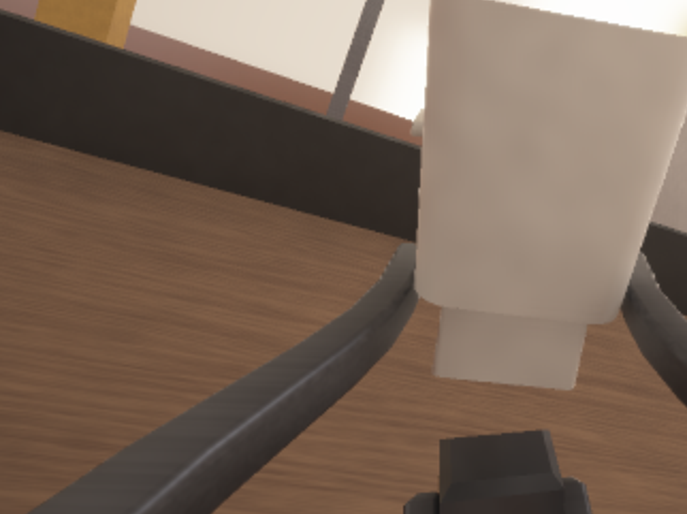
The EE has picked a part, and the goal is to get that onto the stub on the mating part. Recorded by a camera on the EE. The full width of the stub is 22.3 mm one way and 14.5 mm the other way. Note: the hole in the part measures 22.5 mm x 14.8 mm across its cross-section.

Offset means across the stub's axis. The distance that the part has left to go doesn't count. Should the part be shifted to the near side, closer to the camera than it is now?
Yes

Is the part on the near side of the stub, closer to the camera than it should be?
No

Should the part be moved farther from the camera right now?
No

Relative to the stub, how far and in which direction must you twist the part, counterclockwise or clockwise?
Twist it 5.2° counterclockwise.

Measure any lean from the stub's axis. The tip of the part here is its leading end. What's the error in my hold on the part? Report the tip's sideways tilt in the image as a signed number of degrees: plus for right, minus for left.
-7.5°

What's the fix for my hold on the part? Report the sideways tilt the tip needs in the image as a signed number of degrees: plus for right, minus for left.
7.5°

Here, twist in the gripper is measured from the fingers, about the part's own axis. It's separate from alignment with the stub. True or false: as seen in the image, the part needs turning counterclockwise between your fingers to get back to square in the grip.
False

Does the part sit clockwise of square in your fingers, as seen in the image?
No
